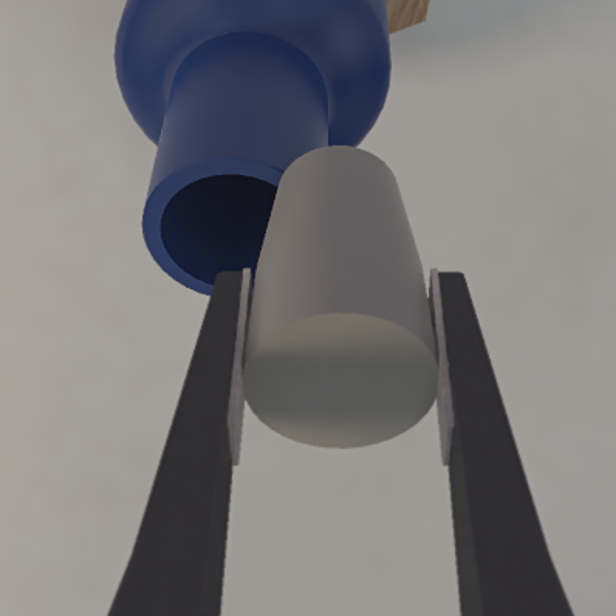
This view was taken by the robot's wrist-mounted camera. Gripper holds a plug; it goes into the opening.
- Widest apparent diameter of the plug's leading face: 121 px
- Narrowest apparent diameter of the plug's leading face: 96 px
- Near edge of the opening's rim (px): [235, 174]
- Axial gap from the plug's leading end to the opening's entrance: 3.9 mm
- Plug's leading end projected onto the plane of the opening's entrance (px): [338, 181]
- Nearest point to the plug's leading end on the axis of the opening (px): [232, 248]
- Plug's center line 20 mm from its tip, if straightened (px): [338, 279]
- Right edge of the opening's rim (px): [308, 238]
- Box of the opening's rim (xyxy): [160, 174, 308, 288]
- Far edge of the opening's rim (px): [233, 288]
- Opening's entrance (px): [234, 234]
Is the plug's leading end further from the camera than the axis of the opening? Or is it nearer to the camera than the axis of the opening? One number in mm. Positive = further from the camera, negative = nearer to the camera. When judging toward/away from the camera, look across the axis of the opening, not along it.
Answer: -12.3
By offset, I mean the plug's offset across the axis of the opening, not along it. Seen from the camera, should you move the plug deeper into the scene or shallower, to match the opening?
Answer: Deeper
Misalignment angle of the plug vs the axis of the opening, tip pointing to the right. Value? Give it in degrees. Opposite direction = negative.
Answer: 0
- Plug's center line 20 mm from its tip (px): [339, 279]
